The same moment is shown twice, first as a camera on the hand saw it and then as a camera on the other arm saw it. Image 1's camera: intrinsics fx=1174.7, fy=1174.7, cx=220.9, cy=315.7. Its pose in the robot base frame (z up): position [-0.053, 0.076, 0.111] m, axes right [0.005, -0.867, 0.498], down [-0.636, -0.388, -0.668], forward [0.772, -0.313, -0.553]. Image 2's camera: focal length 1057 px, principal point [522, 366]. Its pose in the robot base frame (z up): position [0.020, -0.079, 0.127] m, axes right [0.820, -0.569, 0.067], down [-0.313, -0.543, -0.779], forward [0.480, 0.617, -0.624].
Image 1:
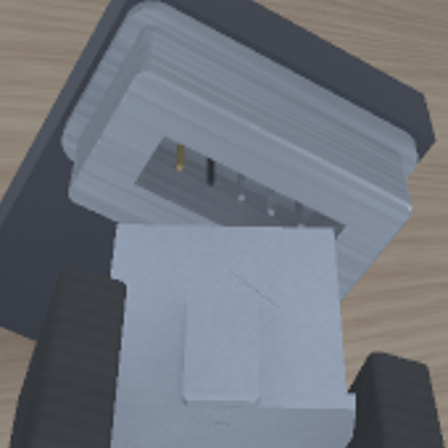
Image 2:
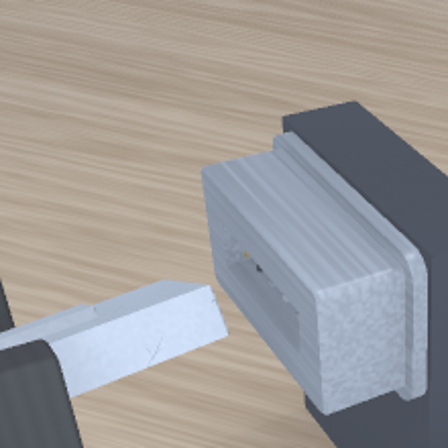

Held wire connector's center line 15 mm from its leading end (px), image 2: [84, 346]
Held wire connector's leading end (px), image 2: [196, 304]
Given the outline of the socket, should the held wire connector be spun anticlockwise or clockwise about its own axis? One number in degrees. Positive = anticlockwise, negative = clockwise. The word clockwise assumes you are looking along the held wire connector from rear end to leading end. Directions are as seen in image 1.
-29
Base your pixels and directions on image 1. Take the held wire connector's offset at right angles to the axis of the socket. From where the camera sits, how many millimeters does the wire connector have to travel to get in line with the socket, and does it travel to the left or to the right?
1.9 mm, to the right
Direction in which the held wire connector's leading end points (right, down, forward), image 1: [0.02, -0.69, 0.72]
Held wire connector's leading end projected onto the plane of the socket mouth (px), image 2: [255, 287]
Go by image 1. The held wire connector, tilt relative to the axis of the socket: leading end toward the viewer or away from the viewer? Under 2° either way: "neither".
Toward
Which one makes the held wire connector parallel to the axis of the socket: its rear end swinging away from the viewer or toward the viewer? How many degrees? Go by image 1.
Toward, 4°
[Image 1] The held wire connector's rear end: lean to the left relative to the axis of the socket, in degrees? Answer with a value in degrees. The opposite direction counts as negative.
1
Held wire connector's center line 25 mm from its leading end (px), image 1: [220, 413]
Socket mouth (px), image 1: [241, 205]
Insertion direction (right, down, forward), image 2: [0.82, -0.31, 0.48]
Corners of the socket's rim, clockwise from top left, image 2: [220, 221], [298, 311], [301, 358], [226, 265]
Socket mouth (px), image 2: [259, 287]
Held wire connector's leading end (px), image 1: [225, 247]
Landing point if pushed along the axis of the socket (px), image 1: [225, 205]
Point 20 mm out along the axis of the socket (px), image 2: [111, 331]
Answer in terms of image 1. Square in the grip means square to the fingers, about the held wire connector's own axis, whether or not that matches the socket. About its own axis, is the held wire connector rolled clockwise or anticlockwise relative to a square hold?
Anticlockwise
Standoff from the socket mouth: 8.4 mm
